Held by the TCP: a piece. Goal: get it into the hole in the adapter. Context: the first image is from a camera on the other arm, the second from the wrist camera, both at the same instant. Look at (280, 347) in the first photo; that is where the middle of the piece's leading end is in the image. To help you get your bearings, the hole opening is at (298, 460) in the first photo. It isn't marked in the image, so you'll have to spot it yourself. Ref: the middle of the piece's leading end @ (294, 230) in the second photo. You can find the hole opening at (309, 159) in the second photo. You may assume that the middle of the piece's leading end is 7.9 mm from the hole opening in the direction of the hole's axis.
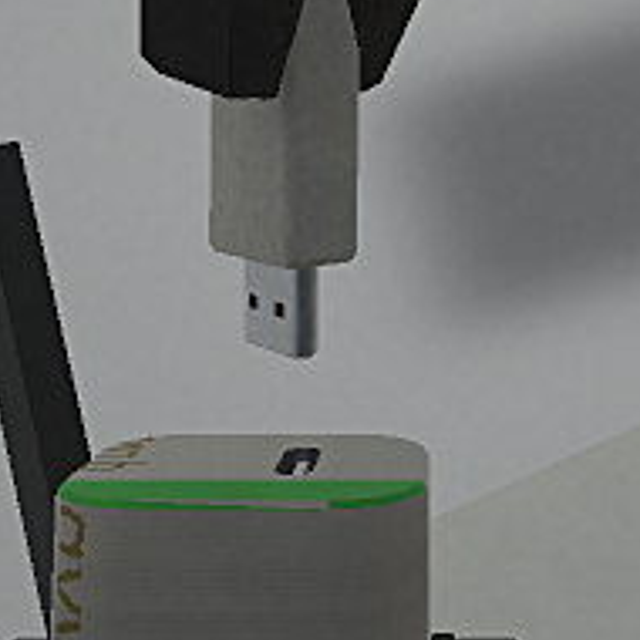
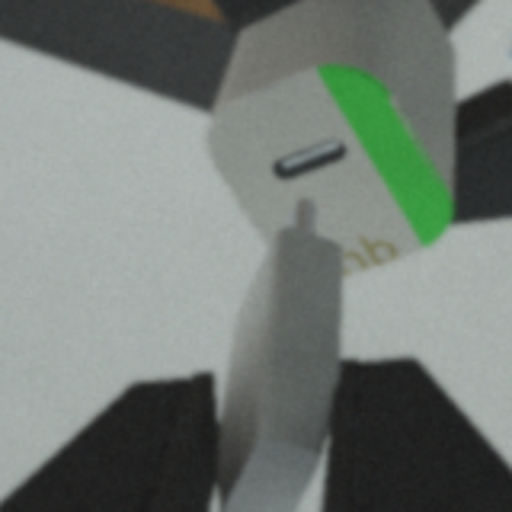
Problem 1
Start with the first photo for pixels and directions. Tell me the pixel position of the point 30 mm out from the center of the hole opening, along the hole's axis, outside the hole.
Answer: (305, 57)
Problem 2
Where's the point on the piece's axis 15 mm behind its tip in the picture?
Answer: (282, 149)
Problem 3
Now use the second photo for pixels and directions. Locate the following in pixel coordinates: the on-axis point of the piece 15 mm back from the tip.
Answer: (283, 349)
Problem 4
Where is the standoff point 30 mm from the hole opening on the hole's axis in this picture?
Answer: (256, 410)
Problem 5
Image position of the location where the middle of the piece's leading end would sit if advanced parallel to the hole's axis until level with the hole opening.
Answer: (306, 176)
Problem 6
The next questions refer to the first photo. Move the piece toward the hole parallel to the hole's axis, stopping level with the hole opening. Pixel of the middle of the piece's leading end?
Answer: (277, 456)
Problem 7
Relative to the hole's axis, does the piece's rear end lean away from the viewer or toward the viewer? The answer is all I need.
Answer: toward
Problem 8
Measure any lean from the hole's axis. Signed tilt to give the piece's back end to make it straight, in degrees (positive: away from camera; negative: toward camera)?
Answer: +6.0°
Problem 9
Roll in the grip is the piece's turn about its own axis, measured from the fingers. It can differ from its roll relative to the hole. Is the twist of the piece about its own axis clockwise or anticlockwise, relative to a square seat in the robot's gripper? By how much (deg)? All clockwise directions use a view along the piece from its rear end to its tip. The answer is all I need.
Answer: clockwise, 27.6 degrees
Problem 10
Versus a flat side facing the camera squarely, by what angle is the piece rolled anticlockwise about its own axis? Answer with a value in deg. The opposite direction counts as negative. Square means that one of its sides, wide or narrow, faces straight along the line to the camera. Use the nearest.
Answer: 32.2
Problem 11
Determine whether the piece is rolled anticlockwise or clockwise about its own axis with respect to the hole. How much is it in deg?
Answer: anticlockwise, 40.0 degrees
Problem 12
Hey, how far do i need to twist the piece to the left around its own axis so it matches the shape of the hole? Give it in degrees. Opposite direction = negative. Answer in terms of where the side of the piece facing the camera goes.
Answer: 40.0
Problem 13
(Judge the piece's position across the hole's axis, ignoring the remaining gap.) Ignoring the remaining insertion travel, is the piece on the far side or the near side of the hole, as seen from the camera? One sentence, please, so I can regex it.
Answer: It is on the far side.
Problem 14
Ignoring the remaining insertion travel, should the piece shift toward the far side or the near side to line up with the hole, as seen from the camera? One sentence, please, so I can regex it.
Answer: It should shift toward the near side.
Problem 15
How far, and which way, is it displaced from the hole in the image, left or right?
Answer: 1.5 mm left
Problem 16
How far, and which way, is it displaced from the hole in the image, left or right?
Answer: 1.5 mm left
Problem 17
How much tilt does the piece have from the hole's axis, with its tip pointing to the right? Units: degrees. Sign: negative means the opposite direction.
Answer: 0.3
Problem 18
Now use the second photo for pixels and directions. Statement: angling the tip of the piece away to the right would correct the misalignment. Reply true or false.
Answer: true
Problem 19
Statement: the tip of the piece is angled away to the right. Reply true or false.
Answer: false
